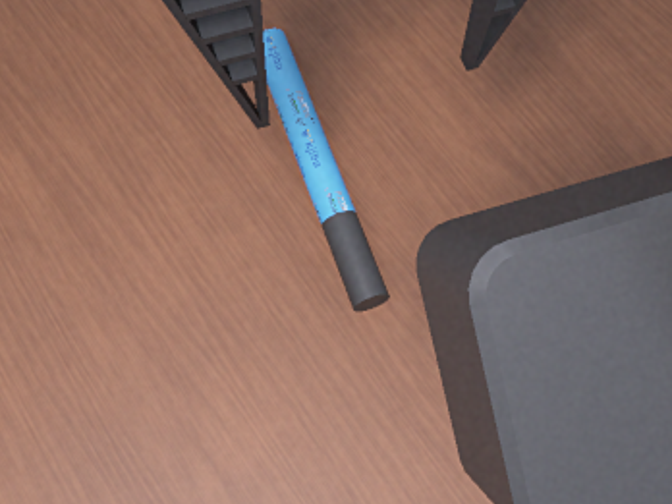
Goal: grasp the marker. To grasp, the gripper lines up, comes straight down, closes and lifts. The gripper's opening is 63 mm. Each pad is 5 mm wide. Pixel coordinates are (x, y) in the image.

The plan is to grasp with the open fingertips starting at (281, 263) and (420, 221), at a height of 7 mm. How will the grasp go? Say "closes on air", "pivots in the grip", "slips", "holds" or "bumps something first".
holds
